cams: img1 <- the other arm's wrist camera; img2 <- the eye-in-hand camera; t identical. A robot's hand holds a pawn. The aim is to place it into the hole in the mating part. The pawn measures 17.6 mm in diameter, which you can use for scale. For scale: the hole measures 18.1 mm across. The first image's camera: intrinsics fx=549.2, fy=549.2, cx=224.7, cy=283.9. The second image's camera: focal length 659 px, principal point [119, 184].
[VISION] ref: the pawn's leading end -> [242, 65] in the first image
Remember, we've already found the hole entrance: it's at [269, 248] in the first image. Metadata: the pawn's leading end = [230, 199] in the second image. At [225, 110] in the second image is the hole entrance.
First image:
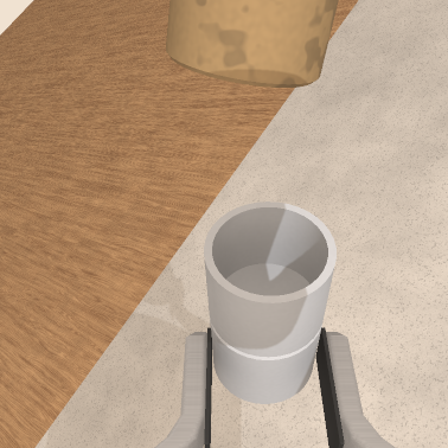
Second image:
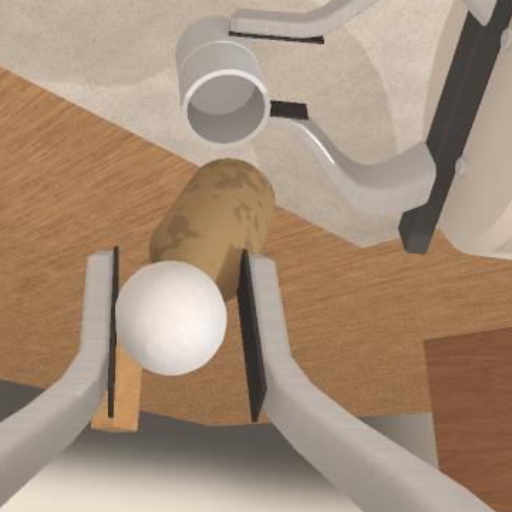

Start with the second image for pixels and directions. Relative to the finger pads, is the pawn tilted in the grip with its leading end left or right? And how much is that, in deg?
18 degrees right
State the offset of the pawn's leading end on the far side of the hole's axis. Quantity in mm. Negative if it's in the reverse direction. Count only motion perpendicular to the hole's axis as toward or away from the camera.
+3
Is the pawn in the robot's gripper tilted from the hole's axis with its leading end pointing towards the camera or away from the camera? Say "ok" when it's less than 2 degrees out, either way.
Away
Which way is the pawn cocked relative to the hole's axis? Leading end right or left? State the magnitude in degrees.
15 degrees right
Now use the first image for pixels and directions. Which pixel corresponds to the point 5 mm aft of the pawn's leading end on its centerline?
[250, 17]
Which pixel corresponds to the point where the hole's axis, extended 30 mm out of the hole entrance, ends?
[280, 74]
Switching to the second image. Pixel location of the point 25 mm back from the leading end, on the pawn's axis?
[201, 256]
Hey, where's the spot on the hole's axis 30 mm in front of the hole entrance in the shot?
[241, 181]
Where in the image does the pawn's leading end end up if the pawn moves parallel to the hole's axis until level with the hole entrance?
[216, 125]
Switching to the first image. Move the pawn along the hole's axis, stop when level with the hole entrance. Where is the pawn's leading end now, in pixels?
[242, 240]
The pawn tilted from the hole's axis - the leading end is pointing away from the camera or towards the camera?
Towards
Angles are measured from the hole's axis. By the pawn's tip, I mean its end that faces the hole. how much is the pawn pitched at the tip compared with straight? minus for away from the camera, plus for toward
+19°
